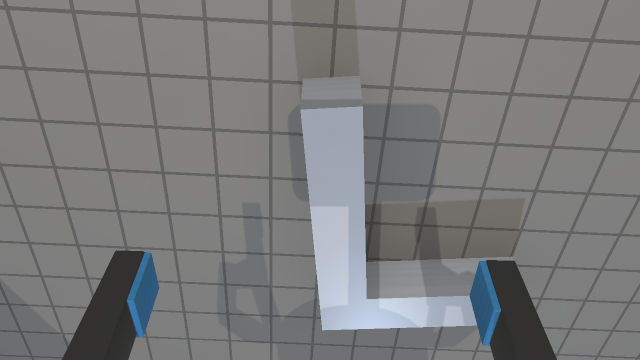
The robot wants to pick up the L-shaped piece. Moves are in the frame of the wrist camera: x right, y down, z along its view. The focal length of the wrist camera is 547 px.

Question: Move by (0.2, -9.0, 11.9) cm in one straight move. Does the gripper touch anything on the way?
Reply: Yes.
